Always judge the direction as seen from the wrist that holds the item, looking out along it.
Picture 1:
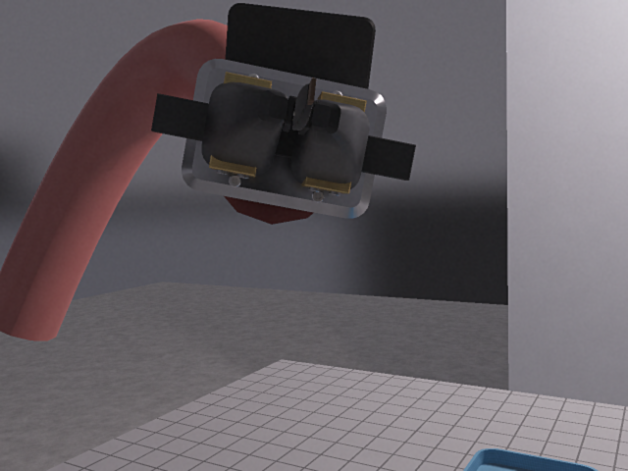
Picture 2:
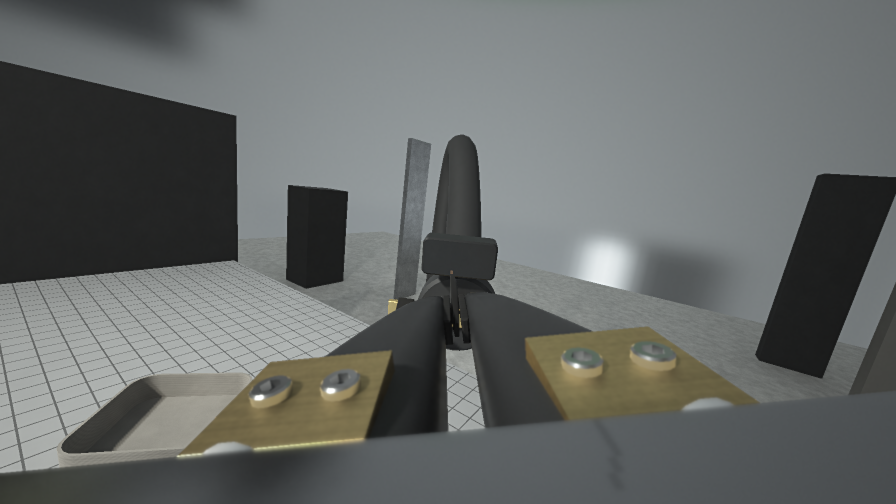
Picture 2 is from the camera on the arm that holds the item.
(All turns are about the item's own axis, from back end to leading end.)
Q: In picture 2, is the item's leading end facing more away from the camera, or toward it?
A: Away
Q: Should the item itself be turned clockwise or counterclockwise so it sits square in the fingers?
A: Counterclockwise
